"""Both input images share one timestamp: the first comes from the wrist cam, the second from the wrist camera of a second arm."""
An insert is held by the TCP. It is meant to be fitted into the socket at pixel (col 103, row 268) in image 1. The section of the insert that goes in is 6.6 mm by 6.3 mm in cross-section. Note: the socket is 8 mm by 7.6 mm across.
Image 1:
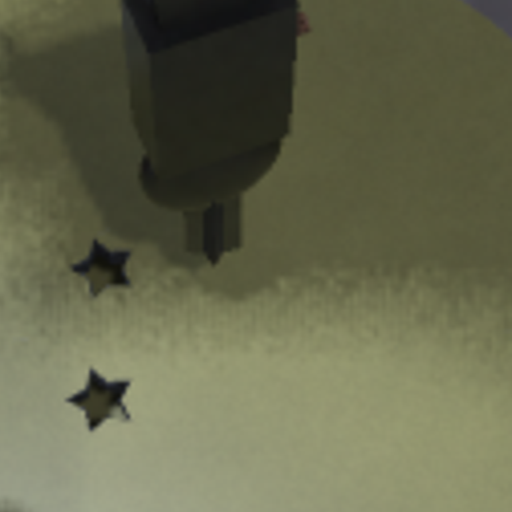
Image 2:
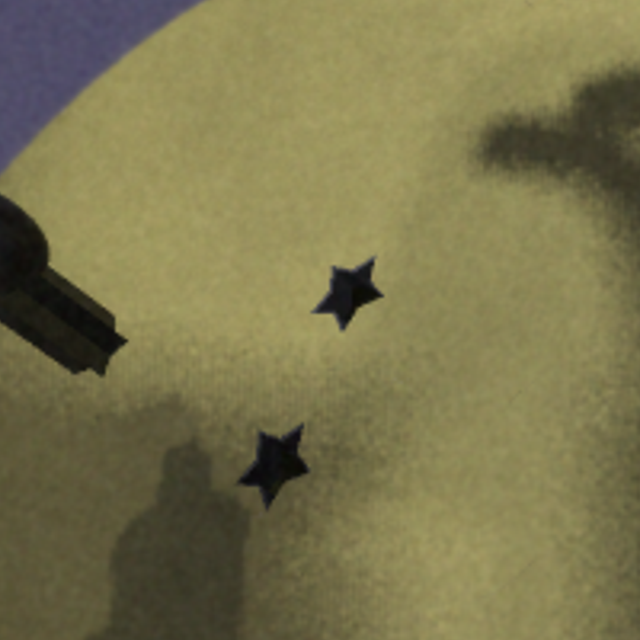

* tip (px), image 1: [212, 243]
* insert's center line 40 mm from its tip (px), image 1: [209, 57]
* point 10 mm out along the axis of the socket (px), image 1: [99, 235]
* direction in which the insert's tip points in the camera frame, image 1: [0.00, 0.50, 0.86]
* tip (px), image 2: [101, 349]
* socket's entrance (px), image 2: [274, 463]
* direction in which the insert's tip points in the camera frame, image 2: [0.59, 0.61, 0.54]
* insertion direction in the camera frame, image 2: [0.59, 0.63, 0.50]
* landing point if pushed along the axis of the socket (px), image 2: [187, 416]
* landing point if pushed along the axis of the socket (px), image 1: [211, 286]
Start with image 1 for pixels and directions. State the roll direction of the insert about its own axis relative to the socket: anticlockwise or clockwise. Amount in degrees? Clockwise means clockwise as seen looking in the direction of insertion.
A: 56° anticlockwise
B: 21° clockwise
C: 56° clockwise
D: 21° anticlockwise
D
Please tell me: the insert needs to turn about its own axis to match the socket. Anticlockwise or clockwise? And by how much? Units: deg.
clockwise, 21°
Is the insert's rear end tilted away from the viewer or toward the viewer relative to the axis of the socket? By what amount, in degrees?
away, 2°
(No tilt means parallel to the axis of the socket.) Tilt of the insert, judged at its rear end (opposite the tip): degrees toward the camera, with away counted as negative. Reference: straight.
-2°
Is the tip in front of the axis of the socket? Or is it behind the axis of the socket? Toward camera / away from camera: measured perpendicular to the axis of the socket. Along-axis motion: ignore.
in front
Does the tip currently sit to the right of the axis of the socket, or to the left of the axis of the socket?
right
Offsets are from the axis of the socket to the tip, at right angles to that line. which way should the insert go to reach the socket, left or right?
left
